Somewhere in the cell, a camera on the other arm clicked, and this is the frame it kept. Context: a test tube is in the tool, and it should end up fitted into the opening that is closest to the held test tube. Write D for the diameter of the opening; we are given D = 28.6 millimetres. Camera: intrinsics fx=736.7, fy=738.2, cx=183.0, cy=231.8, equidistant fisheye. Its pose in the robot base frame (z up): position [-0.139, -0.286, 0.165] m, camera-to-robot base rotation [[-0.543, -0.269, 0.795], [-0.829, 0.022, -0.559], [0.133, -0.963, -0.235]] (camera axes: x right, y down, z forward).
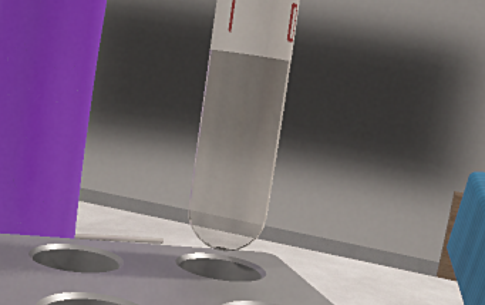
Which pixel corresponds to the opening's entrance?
[221, 266]

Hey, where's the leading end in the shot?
[221, 249]

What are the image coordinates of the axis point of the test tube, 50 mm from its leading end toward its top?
[244, 100]

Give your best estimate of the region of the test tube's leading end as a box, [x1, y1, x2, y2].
[214, 246, 229, 251]

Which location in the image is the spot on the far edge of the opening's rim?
[222, 256]

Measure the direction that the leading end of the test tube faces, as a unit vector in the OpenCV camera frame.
[-0.13, 0.96, 0.23]

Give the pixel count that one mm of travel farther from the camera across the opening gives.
0.8

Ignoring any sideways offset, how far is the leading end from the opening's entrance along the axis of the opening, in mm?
7.0 mm

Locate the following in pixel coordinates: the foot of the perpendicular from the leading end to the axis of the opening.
[224, 247]

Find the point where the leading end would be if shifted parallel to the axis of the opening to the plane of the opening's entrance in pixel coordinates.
[218, 268]

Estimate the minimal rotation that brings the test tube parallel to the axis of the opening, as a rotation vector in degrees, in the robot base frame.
[0, 0, 0]

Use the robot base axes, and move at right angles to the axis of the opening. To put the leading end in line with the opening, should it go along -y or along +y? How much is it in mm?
-y, 2.3 mm

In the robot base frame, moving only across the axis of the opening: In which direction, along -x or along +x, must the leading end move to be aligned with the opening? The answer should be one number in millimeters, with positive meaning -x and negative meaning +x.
-2.0

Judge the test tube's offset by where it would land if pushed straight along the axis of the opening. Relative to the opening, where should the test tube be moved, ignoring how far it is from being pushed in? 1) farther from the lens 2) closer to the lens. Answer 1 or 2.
1

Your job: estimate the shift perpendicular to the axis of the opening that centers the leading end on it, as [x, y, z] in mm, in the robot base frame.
[2.0, -2.3, 0.0]
